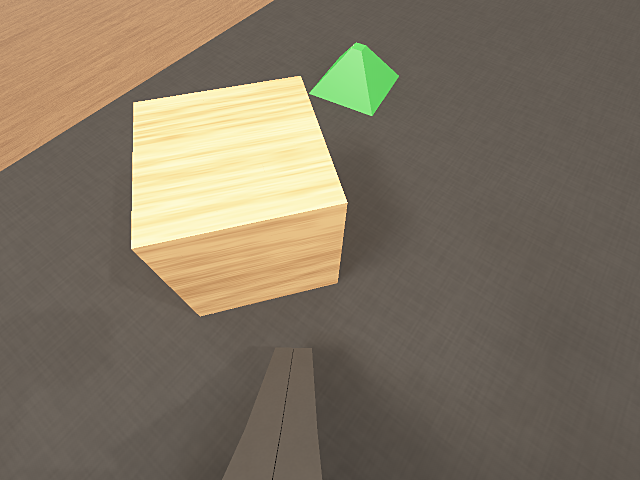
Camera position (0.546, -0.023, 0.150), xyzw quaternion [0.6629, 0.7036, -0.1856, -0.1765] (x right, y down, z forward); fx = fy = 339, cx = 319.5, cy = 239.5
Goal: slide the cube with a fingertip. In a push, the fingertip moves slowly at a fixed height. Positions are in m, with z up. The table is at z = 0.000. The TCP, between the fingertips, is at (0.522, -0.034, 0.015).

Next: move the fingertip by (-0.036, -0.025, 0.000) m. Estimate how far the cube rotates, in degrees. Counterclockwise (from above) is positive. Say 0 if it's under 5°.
-12

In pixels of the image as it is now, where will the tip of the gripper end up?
(245, 268)

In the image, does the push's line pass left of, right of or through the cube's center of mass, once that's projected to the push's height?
Left of it

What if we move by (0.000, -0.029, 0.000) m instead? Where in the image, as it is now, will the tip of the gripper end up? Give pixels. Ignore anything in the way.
(219, 353)
